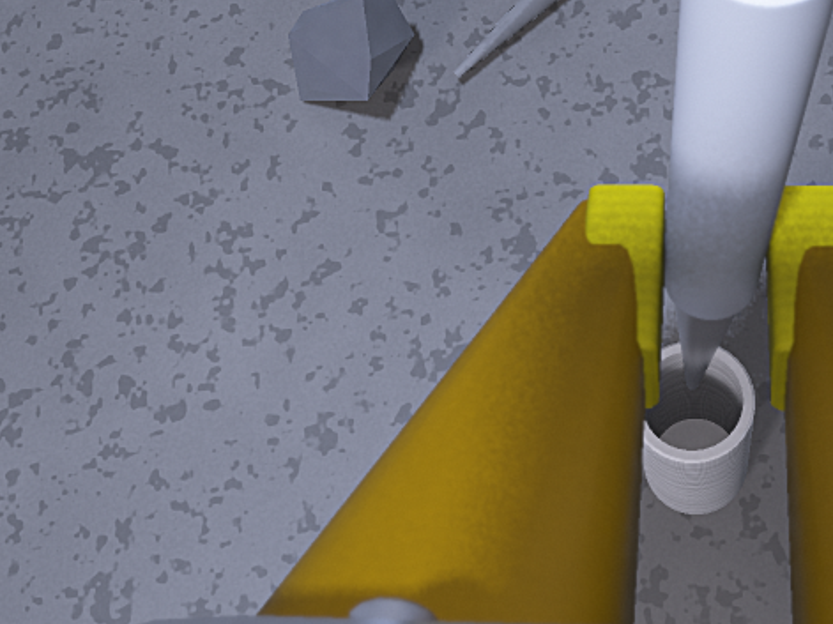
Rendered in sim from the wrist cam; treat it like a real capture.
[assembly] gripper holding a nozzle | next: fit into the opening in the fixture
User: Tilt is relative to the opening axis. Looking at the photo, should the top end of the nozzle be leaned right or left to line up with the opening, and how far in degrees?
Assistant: Left, 3°
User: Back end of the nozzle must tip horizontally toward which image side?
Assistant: Left
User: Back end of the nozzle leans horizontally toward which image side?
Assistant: Right
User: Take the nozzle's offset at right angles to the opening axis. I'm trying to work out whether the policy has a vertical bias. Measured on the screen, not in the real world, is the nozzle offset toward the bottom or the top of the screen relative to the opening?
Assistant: Bottom
